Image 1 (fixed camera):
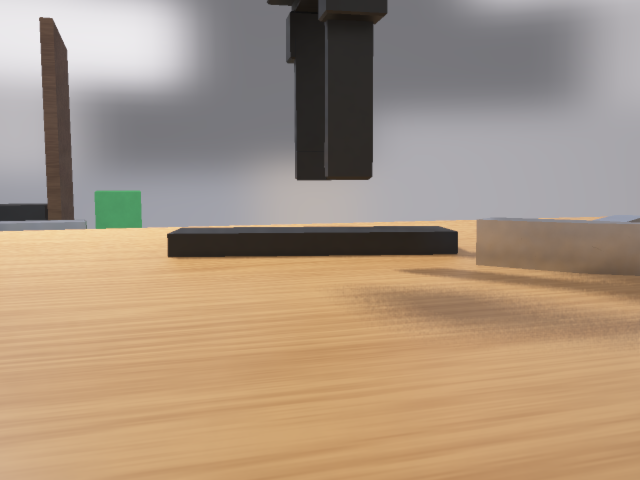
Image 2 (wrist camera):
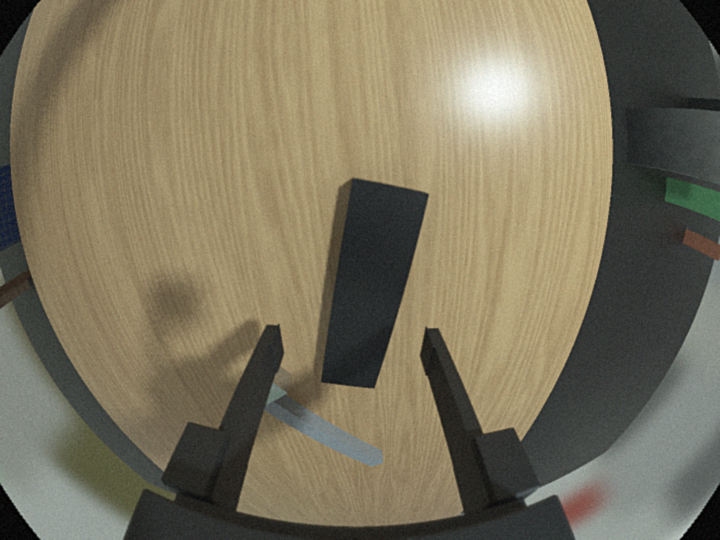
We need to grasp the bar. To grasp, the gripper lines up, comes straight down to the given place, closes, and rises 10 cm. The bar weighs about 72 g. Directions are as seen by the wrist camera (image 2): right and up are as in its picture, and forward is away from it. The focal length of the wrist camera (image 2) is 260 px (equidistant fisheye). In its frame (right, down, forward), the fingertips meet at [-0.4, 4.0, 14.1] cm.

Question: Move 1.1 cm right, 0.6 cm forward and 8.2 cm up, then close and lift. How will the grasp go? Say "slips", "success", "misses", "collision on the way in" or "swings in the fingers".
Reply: success

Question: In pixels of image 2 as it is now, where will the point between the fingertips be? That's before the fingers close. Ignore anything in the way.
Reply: [372, 197]
